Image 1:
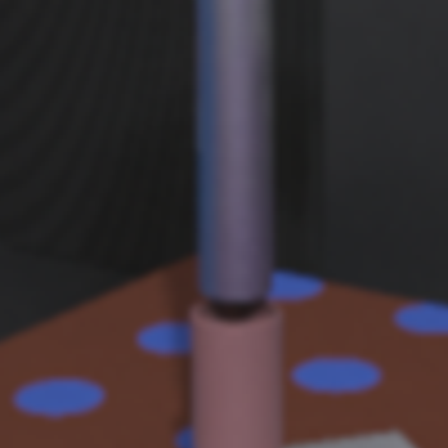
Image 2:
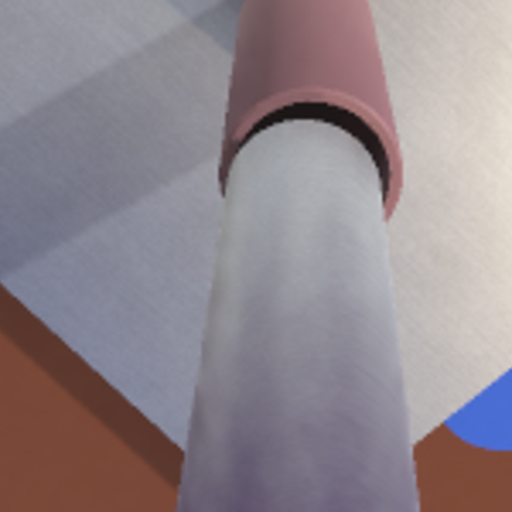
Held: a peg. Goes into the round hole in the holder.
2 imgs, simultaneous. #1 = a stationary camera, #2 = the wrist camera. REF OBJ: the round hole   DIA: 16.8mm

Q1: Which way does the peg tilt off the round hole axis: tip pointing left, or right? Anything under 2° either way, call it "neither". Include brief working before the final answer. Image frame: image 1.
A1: Tip at (237,296)
50 mm back along its center line: (235,68)
If it were straight, that would be at (233,68)
The difference has a component of 2.0 px right
At about 4.83 px/mm, that's 2.0 / 4.83 = 0.4 mm
Its rear end leans asin(0.4 / 50) = 0° that way
Final answer: neither

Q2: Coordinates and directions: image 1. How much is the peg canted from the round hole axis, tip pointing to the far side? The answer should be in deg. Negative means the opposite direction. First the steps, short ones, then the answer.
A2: If it were straight, the peg would be seen about 71° from end-on
It's seen about 71° from end-on
Its rear end leans 71 - 71 = 0°
Final answer: 0

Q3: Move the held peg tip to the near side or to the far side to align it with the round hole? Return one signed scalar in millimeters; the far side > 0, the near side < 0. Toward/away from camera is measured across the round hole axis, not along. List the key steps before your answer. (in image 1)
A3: Image 1: tip at (237,296), round hole at (235,310)
Image 2: tip at (303,187), round hole at (310,177)
Let g be the gap along the axis, d the offset away from image 1's camera, and s the offset to the right in image 1
s ≈ 0.4 mm
In image 1 it looks 3.1 mm out along the axis: 0.94 g + 0.34 d = 3.1
In image 2 it looks -0.8 mm across the axis (right is positive): -0.91 d - 0.41 s = -0.8
Solving: g = 3.0 mm, d = 0.7 mm
Final answer: -0.7
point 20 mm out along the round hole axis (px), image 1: (234,222)
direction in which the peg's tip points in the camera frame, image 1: [0.01, 0.94, 0.33]
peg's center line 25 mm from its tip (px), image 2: (301,284)
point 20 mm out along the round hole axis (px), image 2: (313,250)
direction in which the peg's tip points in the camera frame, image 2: [0.05, -0.36, 0.93]
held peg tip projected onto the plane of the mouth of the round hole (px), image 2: (303,176)
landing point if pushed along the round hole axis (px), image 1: (237,309)
